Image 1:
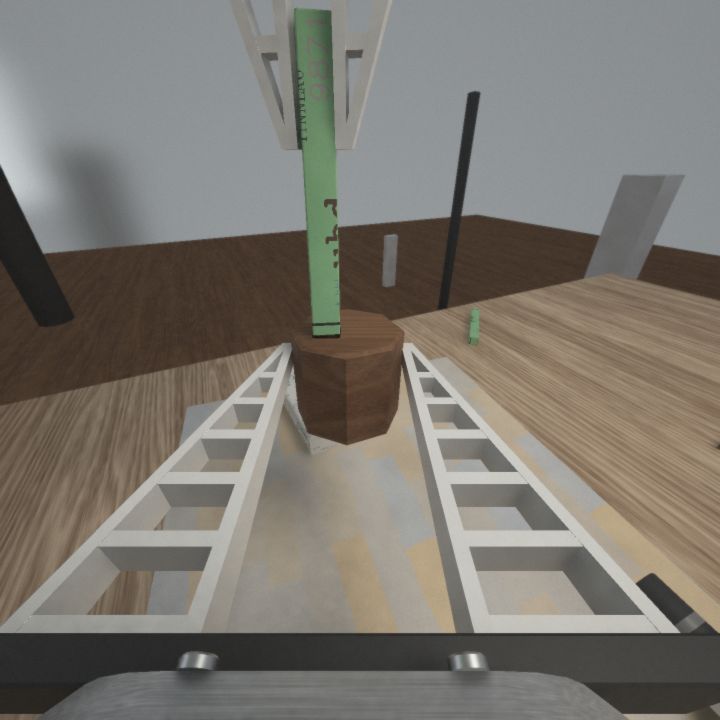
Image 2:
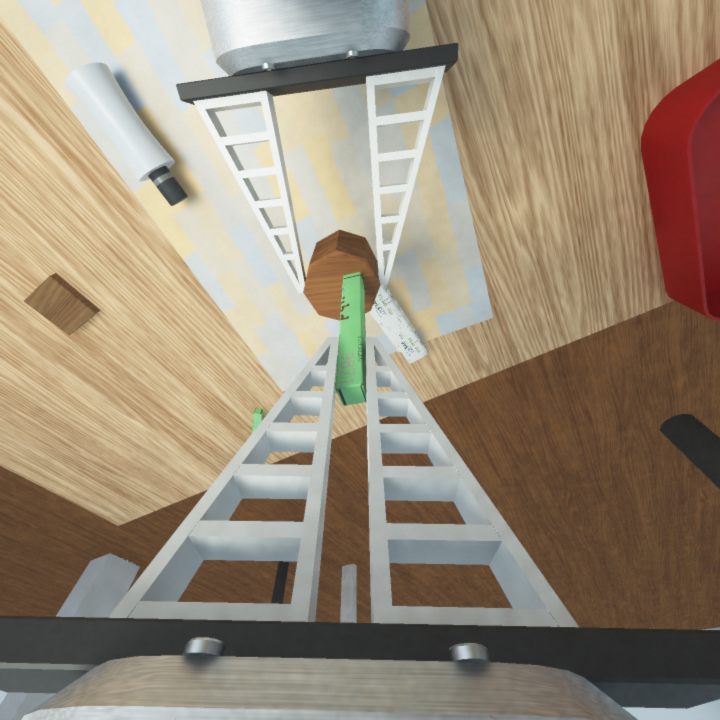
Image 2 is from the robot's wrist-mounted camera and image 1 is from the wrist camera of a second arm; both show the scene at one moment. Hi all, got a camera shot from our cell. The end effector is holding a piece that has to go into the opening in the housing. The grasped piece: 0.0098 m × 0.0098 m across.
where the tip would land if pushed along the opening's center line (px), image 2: [353, 280]

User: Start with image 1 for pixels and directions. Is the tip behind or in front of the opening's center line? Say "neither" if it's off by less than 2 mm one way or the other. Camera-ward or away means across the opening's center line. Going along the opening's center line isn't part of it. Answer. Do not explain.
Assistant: neither
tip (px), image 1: [325, 331]
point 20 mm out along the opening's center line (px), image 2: [353, 299]

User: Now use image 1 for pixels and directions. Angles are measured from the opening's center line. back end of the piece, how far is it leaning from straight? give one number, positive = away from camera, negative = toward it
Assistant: +3.2°

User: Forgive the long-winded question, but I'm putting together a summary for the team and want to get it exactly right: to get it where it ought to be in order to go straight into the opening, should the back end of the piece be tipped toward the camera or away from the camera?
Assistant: Toward
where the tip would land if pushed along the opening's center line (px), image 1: [326, 333]
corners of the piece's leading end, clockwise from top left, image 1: [313, 327], [336, 326], [338, 334], [314, 336]
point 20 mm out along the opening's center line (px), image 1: [324, 280]

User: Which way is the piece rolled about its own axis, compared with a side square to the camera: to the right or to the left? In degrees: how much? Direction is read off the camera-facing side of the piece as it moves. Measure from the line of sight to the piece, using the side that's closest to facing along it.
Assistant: right, 2.6°
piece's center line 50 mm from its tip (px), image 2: [353, 334]
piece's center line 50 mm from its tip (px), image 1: [319, 179]

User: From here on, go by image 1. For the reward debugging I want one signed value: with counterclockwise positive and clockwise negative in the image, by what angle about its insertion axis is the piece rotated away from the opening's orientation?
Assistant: 7.9°

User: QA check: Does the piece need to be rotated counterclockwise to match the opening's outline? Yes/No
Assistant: No

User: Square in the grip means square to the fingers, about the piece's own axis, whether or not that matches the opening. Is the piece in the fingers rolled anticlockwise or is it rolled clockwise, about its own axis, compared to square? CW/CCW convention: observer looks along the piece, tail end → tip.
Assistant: anticlockwise
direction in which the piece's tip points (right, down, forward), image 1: [0.00, 0.90, 0.43]
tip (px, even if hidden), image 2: [353, 281]
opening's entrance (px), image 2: [353, 282]
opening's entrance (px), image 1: [327, 332]

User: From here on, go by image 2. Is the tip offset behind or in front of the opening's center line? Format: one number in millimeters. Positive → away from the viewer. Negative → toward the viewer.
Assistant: -1.5

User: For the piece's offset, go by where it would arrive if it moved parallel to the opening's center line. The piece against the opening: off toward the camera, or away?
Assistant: toward the camera
